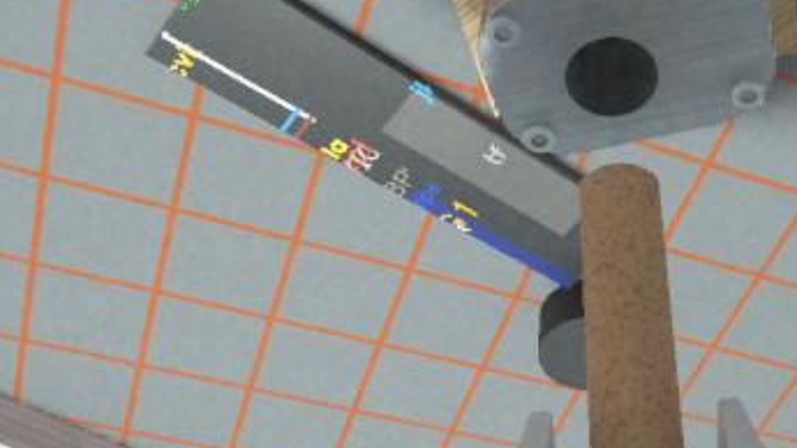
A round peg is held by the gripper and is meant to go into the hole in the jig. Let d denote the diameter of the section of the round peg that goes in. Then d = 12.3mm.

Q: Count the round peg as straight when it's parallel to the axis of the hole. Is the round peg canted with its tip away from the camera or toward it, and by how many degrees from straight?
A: Tip toward the camera, 21°
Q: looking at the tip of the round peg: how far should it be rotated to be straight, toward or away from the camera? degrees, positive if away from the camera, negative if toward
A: +21°
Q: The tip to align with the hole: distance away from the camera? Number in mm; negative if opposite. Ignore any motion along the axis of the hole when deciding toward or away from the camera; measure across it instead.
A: -10.5
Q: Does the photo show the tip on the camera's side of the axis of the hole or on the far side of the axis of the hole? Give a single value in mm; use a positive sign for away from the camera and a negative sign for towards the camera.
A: 10.5
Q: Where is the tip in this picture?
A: x=618, y=181
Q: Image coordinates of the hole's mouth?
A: x=611, y=77
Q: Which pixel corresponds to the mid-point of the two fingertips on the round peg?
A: x=635, y=427
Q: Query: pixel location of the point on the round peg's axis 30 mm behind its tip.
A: x=631, y=370
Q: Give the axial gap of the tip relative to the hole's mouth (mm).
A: 13.5 mm
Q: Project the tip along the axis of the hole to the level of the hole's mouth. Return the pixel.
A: x=615, y=131
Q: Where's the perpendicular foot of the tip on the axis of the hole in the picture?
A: x=615, y=126
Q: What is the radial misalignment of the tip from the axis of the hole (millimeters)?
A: 10.5 mm
